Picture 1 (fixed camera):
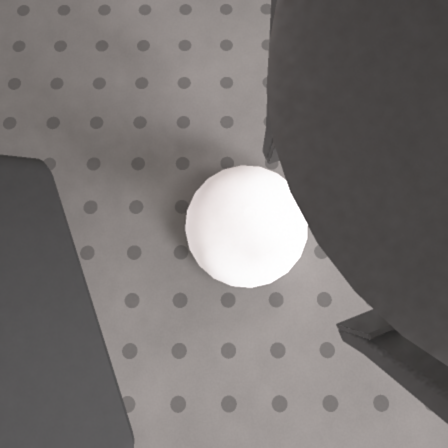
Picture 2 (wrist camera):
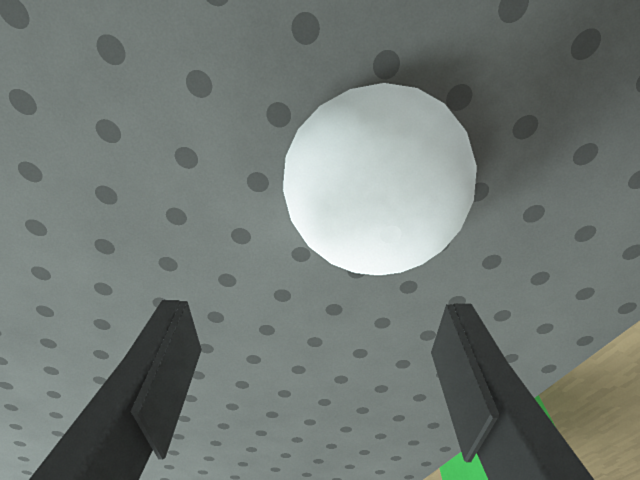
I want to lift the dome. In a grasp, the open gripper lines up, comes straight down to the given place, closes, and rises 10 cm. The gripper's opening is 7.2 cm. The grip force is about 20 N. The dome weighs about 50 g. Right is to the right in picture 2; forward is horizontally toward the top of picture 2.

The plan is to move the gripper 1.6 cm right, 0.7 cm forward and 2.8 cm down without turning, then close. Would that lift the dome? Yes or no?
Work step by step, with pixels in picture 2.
Open fingertips: (260, 250) and (465, 252)
Their height above the table: 2.1 cm
Way in: clear.
The fingers overlap it by 1.3 cm from their tips.
They meet a corner or a slope.
That's too steep for friction to hold.
Answer: No

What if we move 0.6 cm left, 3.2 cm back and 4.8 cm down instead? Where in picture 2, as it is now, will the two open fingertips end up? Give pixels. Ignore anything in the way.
(227, 291) and (382, 293)

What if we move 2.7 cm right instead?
(285, 326) and (527, 329)

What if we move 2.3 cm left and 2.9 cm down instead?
(156, 263) and (353, 266)

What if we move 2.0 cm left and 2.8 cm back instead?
(153, 379) and (363, 382)
